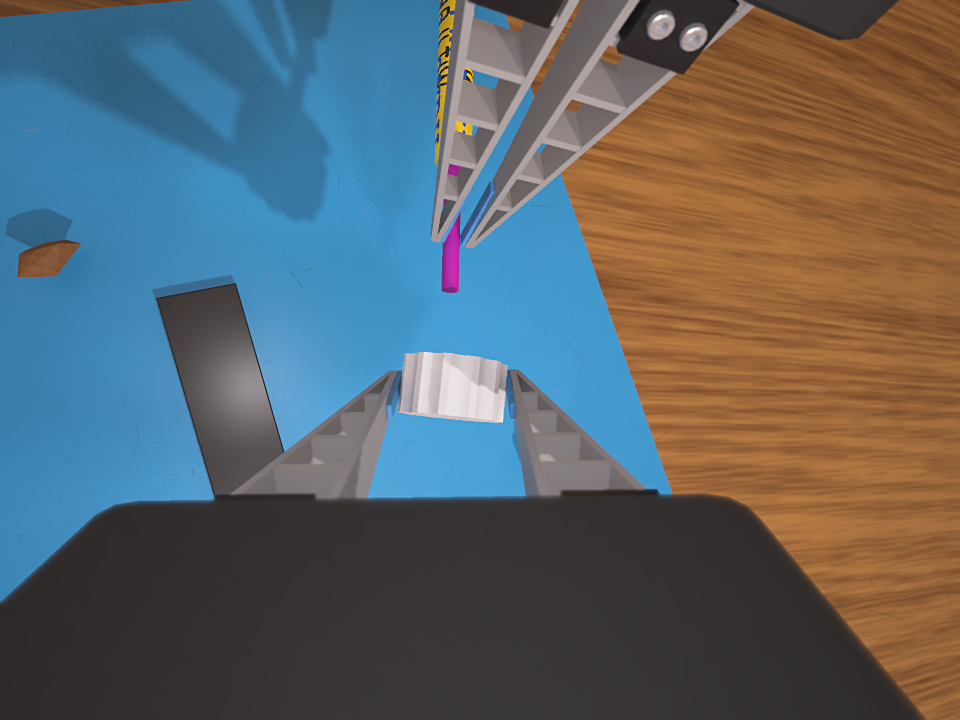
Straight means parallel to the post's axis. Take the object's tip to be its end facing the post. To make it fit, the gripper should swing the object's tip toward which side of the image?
Left
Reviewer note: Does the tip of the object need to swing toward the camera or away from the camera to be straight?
The tip needs to swing 5° away from the camera.
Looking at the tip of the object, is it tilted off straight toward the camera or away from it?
Toward
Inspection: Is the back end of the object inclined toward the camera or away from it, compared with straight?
The back end is inclined 5° away from the camera.
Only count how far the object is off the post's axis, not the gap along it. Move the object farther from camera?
Yes
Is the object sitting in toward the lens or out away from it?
in
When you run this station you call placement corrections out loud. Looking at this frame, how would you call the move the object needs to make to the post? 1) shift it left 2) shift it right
1
